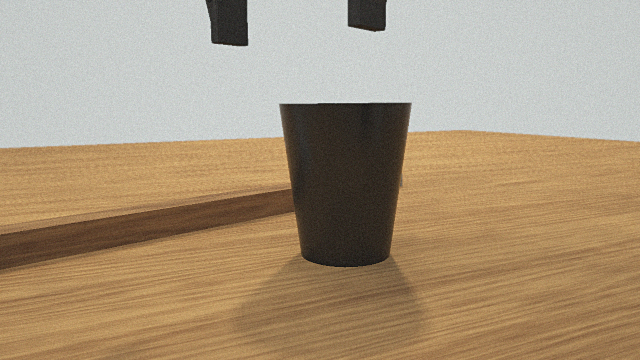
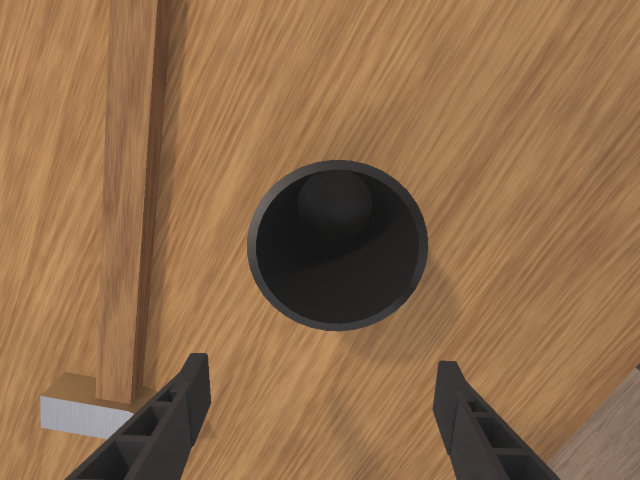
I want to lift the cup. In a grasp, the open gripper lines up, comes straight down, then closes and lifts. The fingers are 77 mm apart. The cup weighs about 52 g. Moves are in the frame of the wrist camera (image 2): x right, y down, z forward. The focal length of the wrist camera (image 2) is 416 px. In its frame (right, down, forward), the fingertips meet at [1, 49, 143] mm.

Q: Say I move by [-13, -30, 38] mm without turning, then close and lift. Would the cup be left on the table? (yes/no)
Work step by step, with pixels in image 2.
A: Open fingertips: [204, 280] and [381, 285]
Their height above the table: 67 mm
Way in: a finger hits the cup at [385, 316].
Answer: yes
